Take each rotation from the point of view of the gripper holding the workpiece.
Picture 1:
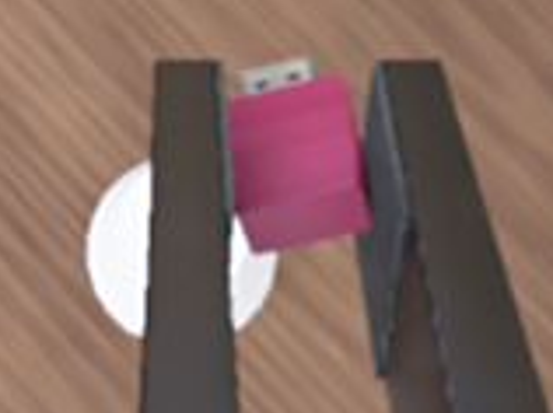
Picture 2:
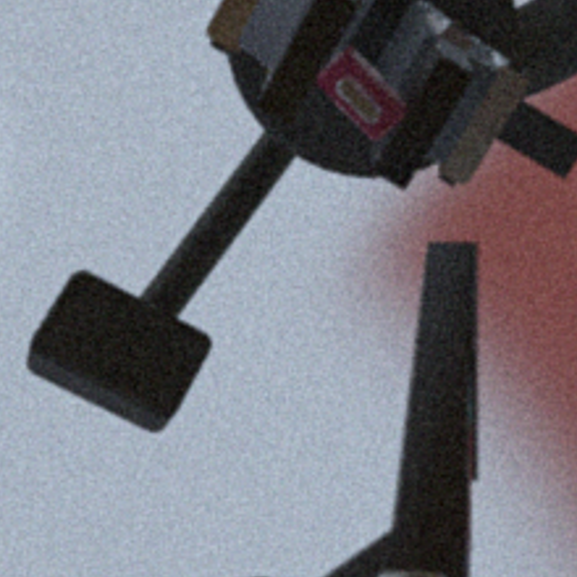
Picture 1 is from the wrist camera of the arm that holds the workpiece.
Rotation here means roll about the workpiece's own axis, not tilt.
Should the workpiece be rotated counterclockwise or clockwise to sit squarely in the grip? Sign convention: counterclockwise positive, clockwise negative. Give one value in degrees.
-16
